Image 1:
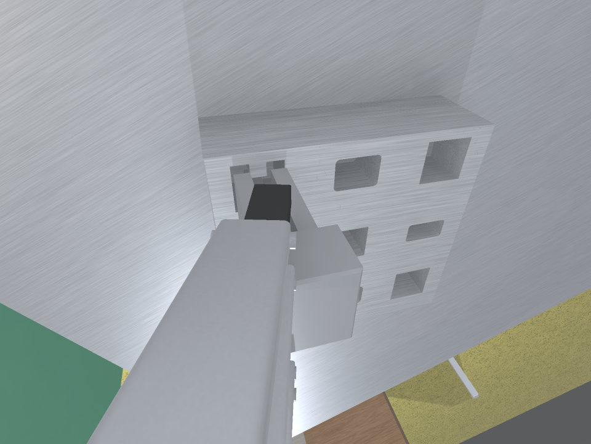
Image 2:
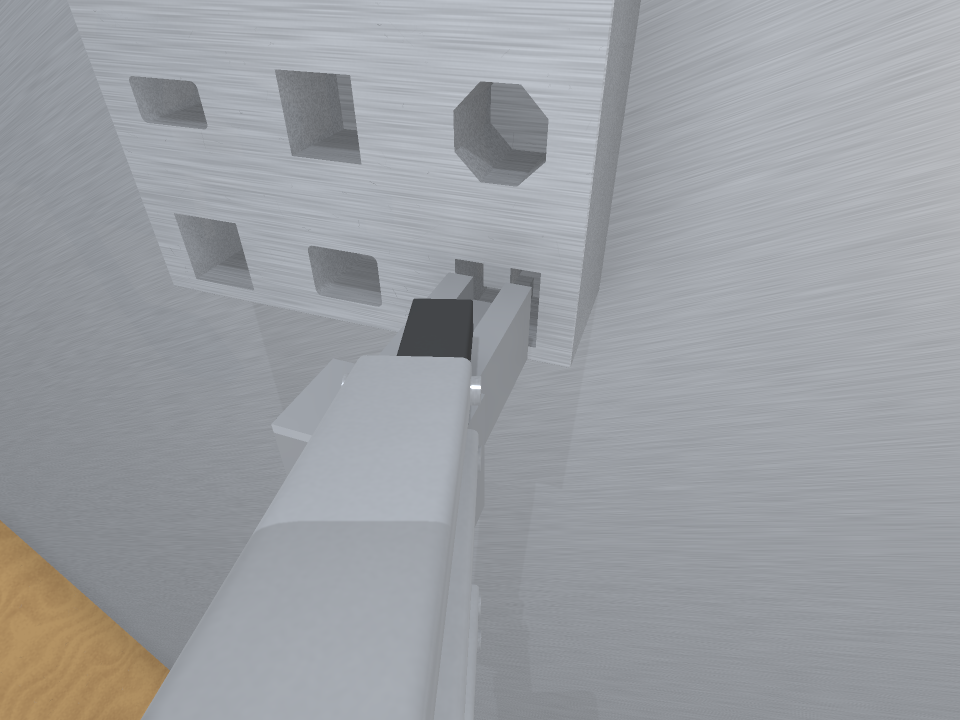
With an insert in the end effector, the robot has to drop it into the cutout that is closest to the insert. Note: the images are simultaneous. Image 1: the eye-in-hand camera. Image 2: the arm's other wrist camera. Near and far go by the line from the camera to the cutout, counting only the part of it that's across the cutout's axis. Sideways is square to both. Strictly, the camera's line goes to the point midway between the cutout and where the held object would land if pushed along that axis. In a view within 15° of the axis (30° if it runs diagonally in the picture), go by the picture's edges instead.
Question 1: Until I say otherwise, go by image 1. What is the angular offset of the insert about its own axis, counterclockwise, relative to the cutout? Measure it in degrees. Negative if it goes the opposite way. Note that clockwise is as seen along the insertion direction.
0

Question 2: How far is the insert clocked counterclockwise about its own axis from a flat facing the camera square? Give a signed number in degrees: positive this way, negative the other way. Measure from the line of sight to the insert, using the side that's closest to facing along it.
-13

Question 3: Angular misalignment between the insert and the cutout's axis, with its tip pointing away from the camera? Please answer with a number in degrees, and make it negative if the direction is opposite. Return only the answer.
0

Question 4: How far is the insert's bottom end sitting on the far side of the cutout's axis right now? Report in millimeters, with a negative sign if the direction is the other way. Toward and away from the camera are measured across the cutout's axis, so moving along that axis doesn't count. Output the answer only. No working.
-0.2
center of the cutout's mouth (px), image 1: (259, 186)
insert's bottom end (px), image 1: (261, 192)
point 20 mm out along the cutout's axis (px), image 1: (266, 208)
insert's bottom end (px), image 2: (490, 314)
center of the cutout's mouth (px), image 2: (496, 304)
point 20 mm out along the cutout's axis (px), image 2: (474, 339)
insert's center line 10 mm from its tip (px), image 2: (479, 332)
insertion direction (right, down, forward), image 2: [0.33, -0.57, 0.75]
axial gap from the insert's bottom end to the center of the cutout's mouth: 5.9 mm
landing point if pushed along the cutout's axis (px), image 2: (496, 304)
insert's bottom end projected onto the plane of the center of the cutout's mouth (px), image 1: (259, 186)

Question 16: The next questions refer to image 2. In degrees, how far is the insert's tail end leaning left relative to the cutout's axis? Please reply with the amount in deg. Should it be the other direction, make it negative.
0
